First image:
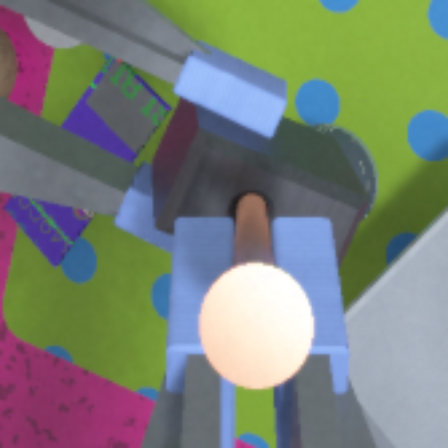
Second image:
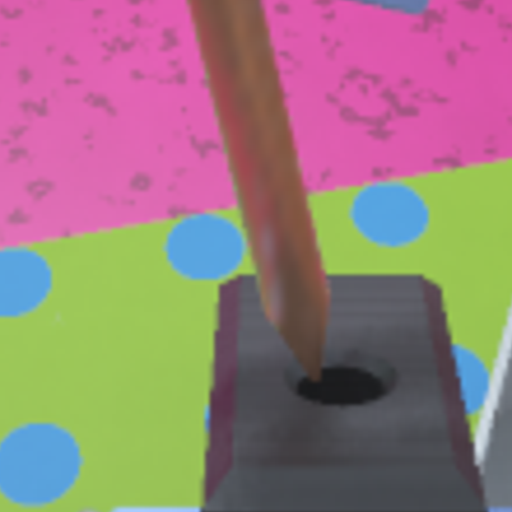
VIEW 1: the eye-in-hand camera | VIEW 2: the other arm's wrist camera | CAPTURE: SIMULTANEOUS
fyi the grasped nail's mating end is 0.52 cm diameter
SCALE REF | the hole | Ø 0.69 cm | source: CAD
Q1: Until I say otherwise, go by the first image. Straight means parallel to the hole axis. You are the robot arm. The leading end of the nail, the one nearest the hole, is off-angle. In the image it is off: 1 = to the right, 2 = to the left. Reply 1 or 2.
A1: 1

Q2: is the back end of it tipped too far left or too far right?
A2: left

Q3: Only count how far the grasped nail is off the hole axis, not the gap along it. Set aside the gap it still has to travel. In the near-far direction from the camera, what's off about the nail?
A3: It's too near the camera.

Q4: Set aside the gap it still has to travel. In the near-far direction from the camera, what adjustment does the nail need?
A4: Move it farther from the camera.

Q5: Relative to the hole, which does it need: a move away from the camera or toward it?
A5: away

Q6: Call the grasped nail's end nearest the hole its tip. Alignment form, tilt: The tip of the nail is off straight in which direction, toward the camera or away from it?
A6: The tip is off straight by 17° away from the camera.
